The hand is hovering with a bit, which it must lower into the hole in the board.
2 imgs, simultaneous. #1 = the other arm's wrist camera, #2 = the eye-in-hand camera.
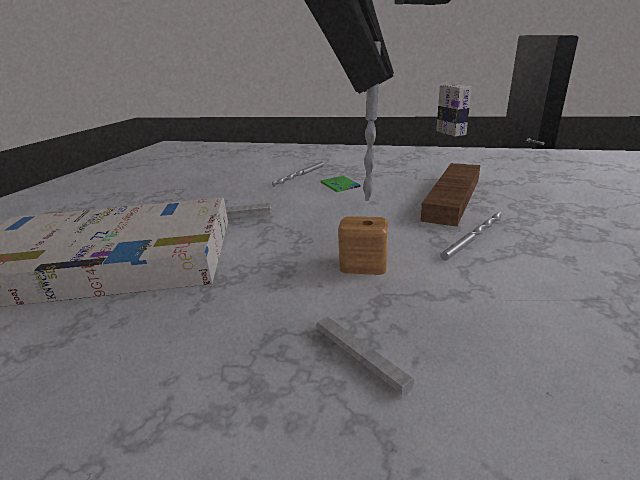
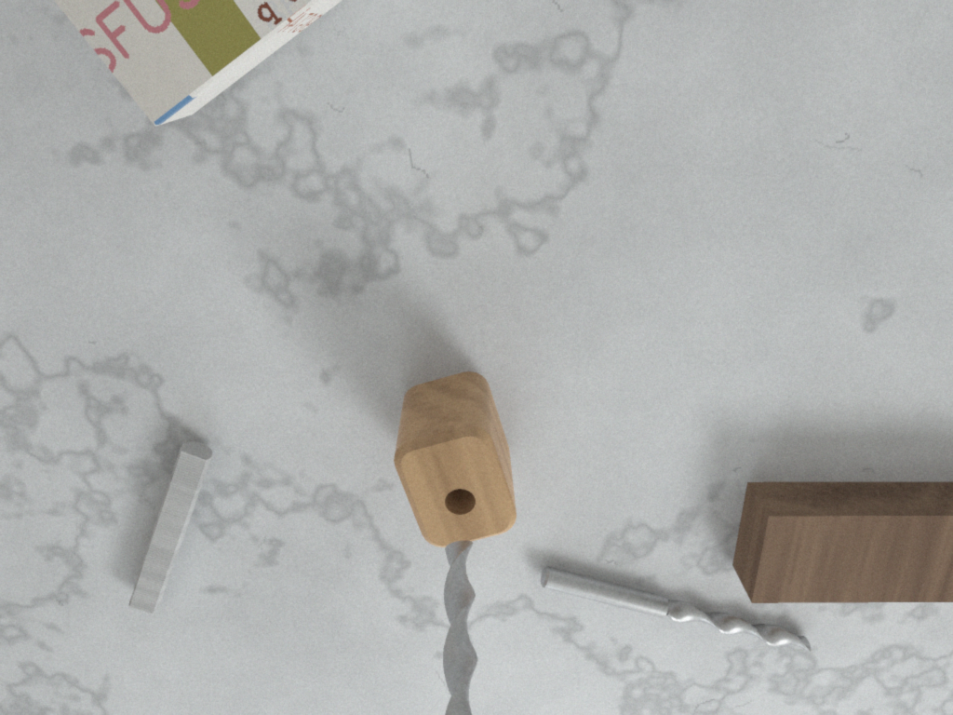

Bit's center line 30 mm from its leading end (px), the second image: x=460, y=683
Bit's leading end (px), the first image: x=367, y=199
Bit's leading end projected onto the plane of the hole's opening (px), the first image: x=367, y=223
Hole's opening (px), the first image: x=367, y=223
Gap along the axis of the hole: 14 mm
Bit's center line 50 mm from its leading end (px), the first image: x=372, y=98
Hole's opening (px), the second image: x=460, y=501
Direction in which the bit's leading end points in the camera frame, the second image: [-0.03, -0.44, 0.90]
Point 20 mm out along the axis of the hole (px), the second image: x=459, y=568
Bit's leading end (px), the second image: x=459, y=546
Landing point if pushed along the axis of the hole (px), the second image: x=459, y=502

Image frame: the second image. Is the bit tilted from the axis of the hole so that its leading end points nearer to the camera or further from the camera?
Nearer
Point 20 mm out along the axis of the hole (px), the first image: x=367, y=187
